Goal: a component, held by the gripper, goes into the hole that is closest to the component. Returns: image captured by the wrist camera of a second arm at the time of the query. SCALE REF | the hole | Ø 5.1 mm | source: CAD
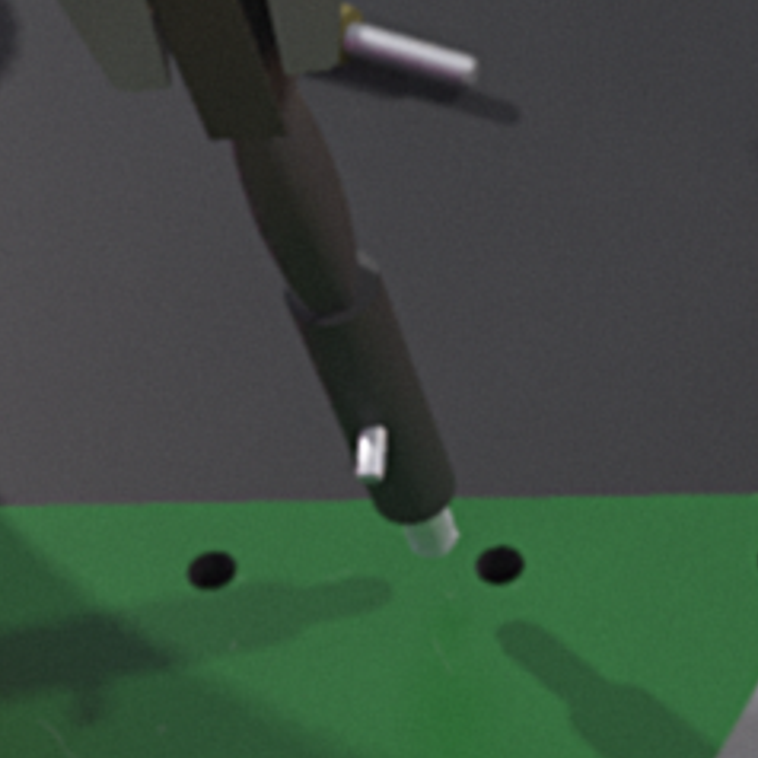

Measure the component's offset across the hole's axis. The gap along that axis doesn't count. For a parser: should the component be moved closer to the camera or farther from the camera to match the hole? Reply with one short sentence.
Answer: It should be moved farther from the camera.
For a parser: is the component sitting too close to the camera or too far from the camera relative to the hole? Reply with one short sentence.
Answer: It is too close to the camera.
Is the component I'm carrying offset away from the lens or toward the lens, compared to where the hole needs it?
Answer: It's offset toward the lens.
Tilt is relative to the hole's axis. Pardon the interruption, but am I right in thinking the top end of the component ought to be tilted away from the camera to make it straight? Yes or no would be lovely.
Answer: Yes
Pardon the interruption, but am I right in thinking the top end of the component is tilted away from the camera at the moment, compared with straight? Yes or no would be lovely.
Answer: No
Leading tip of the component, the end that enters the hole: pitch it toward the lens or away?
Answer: Toward the lens
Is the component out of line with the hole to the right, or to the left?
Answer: left
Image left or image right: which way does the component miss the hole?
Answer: Image left
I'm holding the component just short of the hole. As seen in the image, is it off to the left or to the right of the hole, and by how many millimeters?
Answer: To the left, 6 mm
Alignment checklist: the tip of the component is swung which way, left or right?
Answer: right
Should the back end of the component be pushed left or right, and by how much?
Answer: Right, 6°
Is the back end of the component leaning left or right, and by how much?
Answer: Left, 6°
